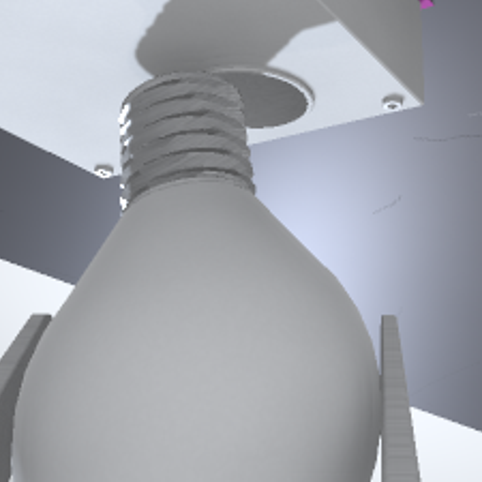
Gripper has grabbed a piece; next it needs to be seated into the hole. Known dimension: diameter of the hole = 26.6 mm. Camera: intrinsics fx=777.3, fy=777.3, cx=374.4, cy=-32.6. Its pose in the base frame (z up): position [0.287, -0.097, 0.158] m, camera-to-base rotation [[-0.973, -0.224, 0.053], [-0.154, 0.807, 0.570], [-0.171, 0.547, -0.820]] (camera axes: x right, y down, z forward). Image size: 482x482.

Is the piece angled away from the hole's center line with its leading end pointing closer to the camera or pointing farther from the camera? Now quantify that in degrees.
Farther, 9 degrees

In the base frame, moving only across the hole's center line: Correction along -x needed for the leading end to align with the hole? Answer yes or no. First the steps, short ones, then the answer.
Move right ≈ 14.1 mm, along [-0.97, 0.06, -0.23]
Move farther from the camera ≈ 4.2 mm, along [0.13, 0.95, -0.28]
x: 14.1 × -0.97 + 4.2 × 0.13 = -13.1 mm
Answer: Yes

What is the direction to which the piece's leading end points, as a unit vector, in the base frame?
[0.42, -0.16, -0.89]

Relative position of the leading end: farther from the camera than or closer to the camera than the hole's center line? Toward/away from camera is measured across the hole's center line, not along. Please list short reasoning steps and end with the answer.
Leading end at (182, 104), hole at (248, 102)
Gap along the axis ≈ 4.4 mm
Pushed straight in, it lands at (185, 86)
Its miss has a component of 8.8 px closer to the camera
Scale that way ≈ 2.11 px/mm
Offset = 8.8 / 2.11 = 4.2 mm
Answer: Closer

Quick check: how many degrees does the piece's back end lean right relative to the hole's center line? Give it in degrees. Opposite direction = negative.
12

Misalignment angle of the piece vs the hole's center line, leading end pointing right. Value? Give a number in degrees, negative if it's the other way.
-12

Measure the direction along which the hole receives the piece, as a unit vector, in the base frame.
[0.21, -0.30, -0.93]

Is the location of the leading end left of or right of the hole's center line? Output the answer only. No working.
Left

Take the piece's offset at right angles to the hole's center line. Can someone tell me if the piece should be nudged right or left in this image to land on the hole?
It should be nudged right.
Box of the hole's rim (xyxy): [188, 72, 307, 128]
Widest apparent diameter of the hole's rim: 120 px
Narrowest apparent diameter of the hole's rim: 55 px
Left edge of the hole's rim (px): (188, 95)
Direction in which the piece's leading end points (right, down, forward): [-0.23, -0.71, 0.66]
